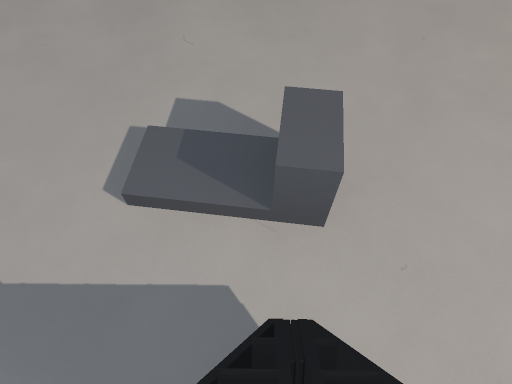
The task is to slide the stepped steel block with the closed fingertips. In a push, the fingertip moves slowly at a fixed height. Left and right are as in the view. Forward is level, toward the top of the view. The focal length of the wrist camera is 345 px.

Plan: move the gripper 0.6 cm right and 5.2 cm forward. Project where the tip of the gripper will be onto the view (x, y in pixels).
(298, 192)

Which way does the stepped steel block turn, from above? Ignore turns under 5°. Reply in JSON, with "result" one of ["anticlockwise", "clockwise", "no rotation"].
{"result": "anticlockwise"}
